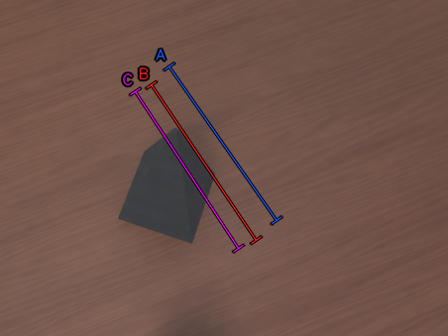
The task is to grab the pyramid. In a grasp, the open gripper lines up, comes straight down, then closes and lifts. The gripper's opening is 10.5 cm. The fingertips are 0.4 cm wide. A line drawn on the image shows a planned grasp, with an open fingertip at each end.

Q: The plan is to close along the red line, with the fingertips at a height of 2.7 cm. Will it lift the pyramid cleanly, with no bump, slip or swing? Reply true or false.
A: false
